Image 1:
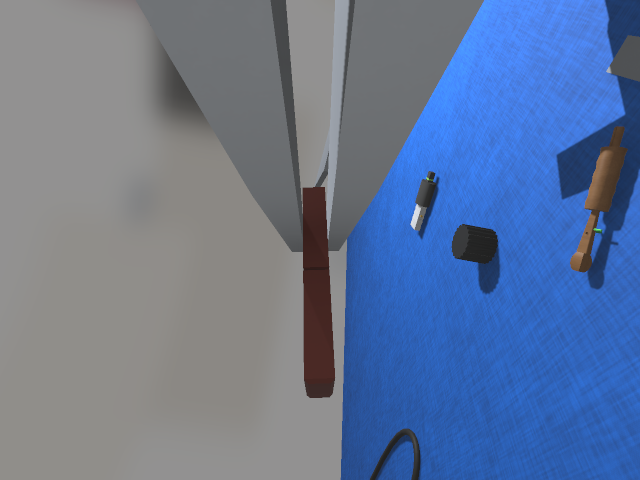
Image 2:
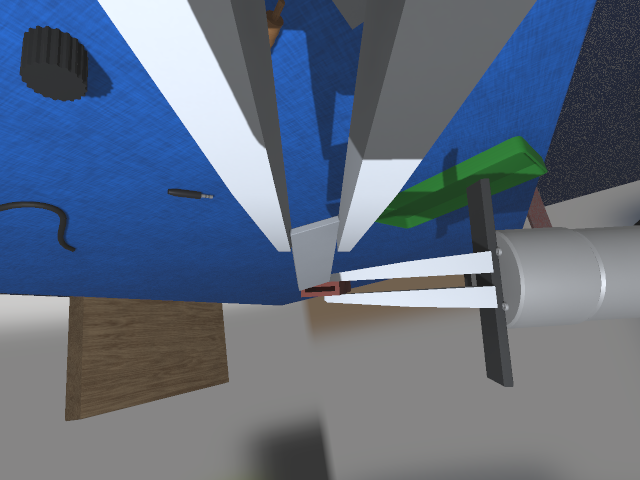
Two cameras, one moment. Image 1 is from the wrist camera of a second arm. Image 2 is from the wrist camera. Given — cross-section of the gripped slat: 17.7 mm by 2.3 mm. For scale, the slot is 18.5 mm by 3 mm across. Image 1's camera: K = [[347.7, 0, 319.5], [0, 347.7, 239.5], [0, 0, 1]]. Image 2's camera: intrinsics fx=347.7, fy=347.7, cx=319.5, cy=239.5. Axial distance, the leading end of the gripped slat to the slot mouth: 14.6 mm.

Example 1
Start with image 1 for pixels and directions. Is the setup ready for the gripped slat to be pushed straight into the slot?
Not yet. Tilt the gripped slat's tail end 15° to the left and 12° away from the viewer, pivoting on its tip. Roll it 16° clockwise, as seen from its tail end. Move the gripped slat 3.2 mm to the left. Then slide it straight in.
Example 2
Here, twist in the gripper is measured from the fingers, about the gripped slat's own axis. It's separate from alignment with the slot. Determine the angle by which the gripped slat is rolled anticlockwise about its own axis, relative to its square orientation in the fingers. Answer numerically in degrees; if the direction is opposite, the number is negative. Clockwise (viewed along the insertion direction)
+18
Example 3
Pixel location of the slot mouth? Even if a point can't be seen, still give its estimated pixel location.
[314, 207]
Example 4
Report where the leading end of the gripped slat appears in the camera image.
[320, 181]
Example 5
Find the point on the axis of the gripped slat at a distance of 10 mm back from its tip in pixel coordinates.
[325, 161]
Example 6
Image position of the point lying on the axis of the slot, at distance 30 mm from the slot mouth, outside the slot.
[312, 155]
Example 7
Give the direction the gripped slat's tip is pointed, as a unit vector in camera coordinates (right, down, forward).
[-0.22, 0.91, -0.35]
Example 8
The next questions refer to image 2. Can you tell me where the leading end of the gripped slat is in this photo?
[313, 284]
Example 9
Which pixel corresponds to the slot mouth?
[319, 289]
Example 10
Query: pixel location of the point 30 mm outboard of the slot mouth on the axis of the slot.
[308, 291]
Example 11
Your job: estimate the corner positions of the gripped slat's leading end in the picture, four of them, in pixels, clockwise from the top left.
[298, 287], [328, 277], [329, 281], [299, 291]
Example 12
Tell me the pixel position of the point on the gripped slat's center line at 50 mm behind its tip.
[314, 255]
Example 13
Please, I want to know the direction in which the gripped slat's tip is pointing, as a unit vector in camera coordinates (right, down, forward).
[-0.02, 0.36, 0.93]
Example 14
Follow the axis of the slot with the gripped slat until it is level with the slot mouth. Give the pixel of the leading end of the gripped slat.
[318, 284]
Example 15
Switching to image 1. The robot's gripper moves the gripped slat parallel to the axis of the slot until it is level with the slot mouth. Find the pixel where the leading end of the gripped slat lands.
[322, 207]
